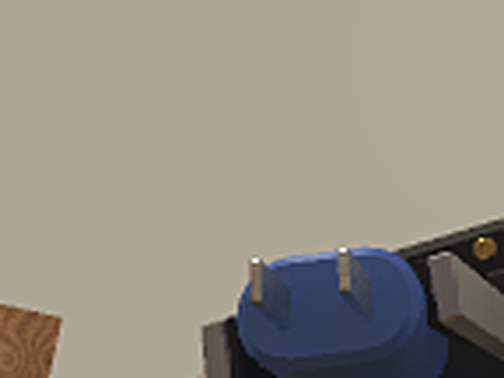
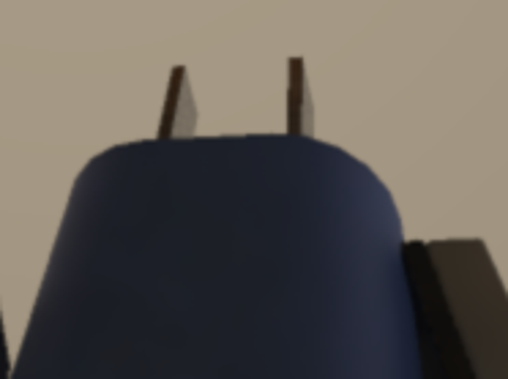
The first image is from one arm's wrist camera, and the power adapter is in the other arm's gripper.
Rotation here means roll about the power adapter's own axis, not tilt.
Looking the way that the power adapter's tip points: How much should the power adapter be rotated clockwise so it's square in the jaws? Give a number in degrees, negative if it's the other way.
7
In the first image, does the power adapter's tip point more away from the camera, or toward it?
Toward
